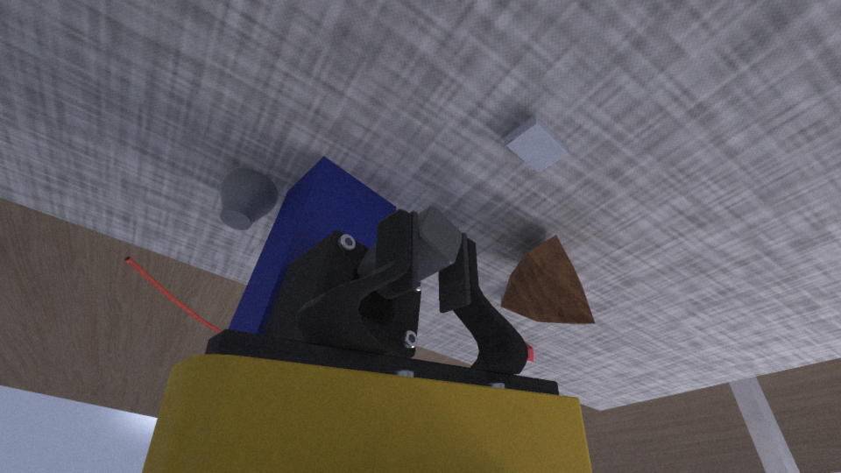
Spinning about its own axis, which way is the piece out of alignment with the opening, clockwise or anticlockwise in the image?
It's out clockwise.

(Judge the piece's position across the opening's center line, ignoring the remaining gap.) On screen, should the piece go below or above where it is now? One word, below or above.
below

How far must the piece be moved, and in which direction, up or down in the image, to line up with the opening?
6.1 mm down

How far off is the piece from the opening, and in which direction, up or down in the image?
6.1 mm up

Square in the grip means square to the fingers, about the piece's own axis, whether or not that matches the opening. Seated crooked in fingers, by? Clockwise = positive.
+27°

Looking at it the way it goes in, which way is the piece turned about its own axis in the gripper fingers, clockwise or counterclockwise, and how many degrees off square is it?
27° clockwise

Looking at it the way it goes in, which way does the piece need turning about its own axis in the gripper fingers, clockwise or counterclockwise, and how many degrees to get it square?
27° counterclockwise

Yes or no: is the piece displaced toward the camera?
No

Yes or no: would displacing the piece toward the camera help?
Yes
